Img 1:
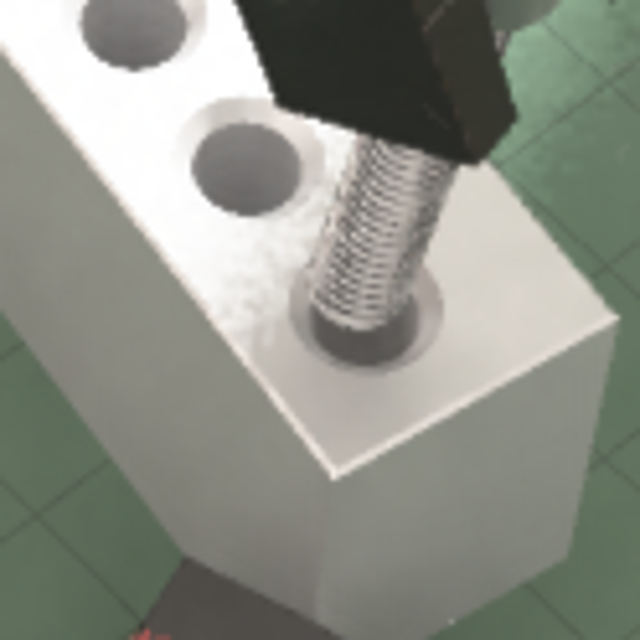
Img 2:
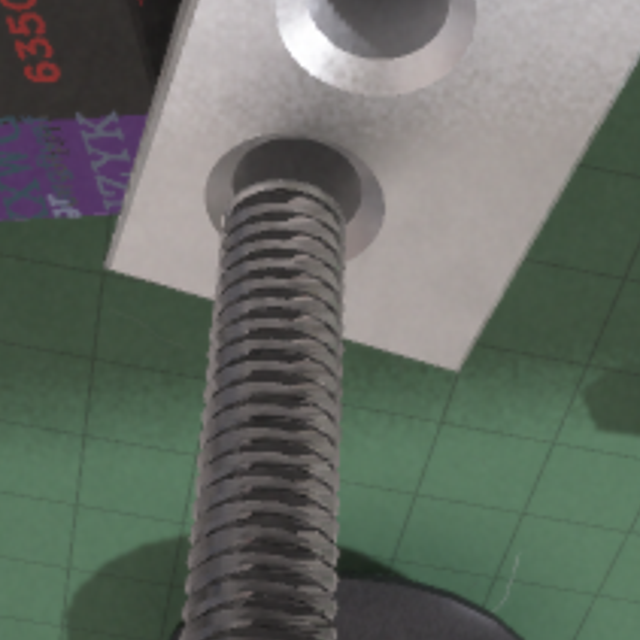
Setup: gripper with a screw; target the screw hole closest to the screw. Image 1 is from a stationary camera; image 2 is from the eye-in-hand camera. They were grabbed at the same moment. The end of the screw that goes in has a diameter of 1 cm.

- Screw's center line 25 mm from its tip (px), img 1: [407, 152]
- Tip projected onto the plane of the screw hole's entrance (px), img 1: [353, 304]
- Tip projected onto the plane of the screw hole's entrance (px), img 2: [288, 193]
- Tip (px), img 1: [355, 287]
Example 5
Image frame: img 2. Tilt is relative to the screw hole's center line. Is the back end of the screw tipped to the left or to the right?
right
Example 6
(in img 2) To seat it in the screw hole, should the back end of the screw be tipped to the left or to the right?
left
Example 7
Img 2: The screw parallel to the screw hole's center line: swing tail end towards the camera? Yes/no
Yes
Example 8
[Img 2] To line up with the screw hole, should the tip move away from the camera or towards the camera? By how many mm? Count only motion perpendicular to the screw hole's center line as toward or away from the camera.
Away, 1.0 mm
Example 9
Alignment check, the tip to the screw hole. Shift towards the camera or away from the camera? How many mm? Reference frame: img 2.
Away, 1.0 mm
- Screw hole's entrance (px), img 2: [294, 204]
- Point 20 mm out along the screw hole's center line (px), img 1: [381, 196]
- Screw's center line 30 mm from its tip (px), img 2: [264, 547]
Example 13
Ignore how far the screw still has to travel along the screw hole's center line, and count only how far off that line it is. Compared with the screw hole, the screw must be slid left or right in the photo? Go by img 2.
Right
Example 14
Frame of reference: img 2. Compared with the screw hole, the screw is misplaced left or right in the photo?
Left
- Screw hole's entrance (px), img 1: [365, 306]
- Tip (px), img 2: [284, 219]
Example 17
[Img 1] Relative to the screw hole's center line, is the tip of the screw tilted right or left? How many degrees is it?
Left, 7°
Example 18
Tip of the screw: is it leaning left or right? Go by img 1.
Left.
